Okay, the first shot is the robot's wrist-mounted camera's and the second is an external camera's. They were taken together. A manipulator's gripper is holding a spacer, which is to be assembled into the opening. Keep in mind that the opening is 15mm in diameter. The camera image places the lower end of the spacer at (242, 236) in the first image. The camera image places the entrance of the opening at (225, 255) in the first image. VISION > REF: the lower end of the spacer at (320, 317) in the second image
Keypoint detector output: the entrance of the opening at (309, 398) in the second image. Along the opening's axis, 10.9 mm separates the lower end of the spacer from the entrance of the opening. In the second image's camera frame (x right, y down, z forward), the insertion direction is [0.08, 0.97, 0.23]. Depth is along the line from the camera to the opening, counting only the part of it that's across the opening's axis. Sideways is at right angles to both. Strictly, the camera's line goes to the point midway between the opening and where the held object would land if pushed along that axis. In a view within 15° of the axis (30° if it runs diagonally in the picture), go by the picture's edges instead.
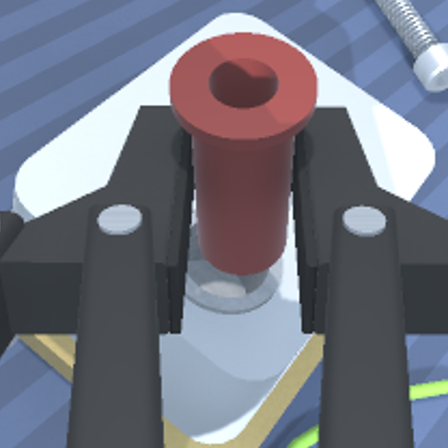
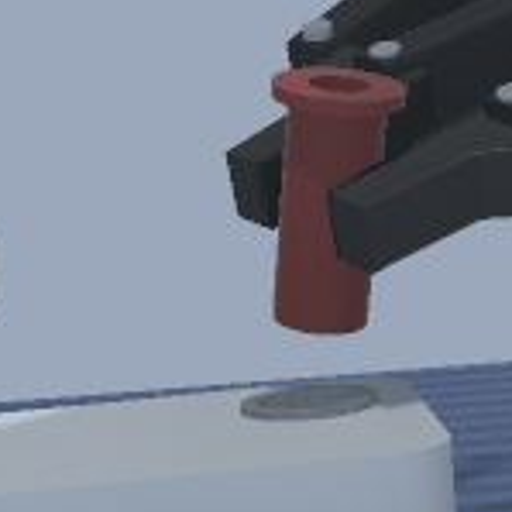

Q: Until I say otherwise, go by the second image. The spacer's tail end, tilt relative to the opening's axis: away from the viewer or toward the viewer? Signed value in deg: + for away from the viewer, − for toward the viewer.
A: -12
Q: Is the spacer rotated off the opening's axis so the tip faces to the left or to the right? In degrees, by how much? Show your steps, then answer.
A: Tip at (320, 317)
30 mm back along its center line: (337, 108)
If it were straight, that would be at (301, 101)
The difference has a component of 34.2 px to the right
At about 7.38 px/mm, that's 34.2 / 7.38 = 4.6 mm
Its tail end leans asin(4.6 / 30) = 9° that way, so its tip points to the left
Answer: left, 9°
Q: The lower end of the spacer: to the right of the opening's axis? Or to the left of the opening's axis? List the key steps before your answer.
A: Tip at (320, 317), opening at (309, 398)
Gap along the axis ≈ 10.9 mm
Pushed straight in, it lands at (326, 393)
Its miss has a component of 17.4 px to the right
Scale that way ≈ 7.1 px/mm
Offset = 17.4 / 7.1 = 2.5 mm
Answer: right
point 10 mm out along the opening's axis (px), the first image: (241, 222)
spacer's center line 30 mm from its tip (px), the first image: (243, 101)
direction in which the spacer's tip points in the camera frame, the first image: [-0.02, 0.68, 0.74]
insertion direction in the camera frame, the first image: [-0.27, 0.64, 0.71]
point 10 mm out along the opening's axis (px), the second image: (303, 327)
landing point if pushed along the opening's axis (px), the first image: (225, 273)
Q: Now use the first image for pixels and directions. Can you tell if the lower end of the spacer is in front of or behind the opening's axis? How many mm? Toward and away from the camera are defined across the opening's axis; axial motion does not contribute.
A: in front, 3.0 mm
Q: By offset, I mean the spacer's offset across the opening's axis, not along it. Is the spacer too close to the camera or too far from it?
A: Too close
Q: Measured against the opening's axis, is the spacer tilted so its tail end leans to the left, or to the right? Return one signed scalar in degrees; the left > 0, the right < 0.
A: +14
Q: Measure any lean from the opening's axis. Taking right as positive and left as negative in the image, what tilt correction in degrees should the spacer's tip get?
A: -14°
